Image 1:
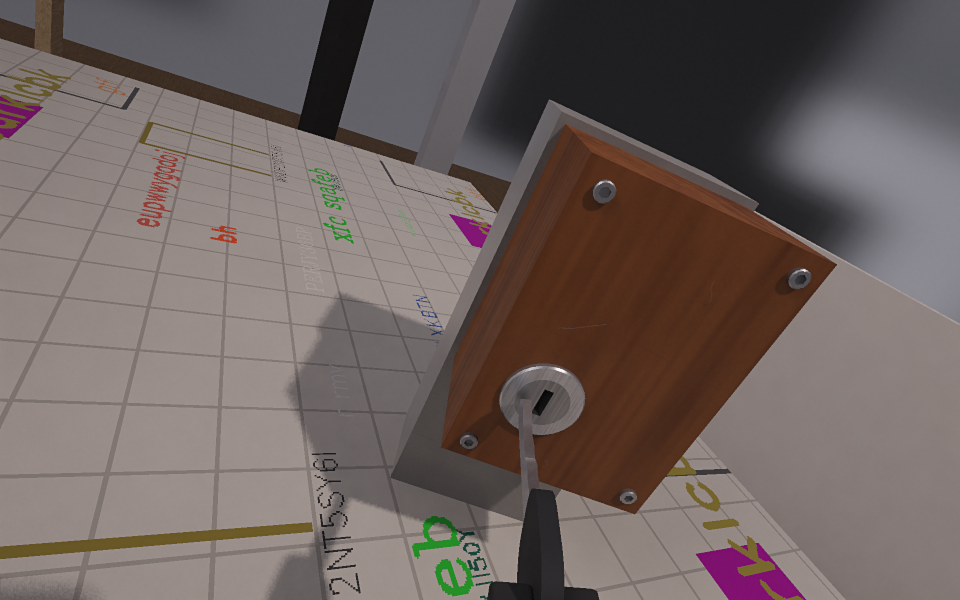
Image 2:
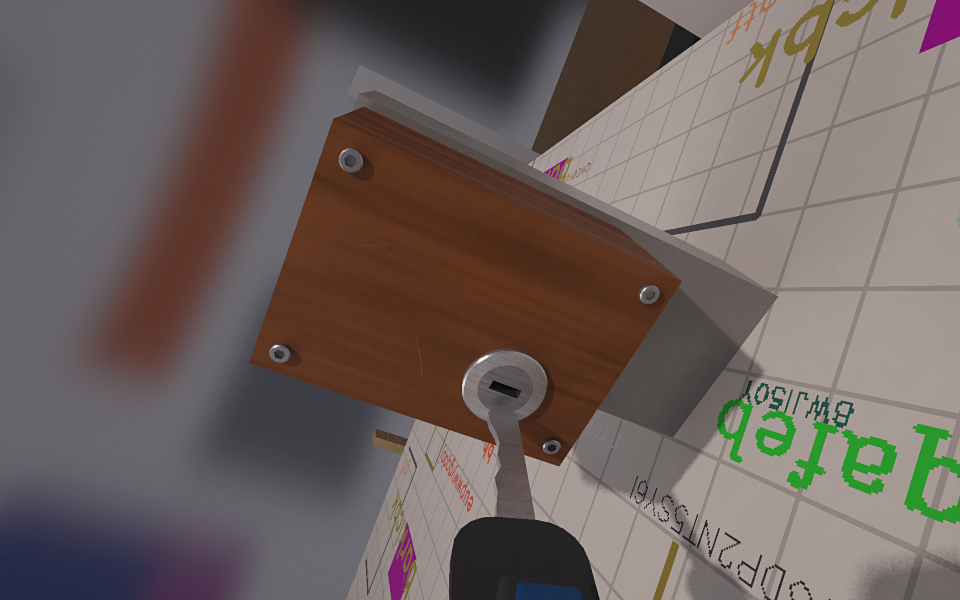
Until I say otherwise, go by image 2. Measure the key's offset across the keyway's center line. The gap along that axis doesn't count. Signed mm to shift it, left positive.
-2.0 mm
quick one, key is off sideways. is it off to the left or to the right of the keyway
to the left
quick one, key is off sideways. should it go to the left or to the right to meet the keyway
to the right
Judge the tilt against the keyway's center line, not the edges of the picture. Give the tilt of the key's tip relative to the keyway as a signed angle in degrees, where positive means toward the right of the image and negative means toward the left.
+2°
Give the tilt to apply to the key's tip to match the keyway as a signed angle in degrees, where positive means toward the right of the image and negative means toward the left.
-2°
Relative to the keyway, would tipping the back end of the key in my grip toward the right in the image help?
Yes
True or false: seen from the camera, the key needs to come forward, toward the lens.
True
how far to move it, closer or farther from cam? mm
closer, 4.0 mm
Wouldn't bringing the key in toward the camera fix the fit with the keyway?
Yes
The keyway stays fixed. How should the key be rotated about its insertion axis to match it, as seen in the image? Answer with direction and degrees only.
clockwise 17 degrees
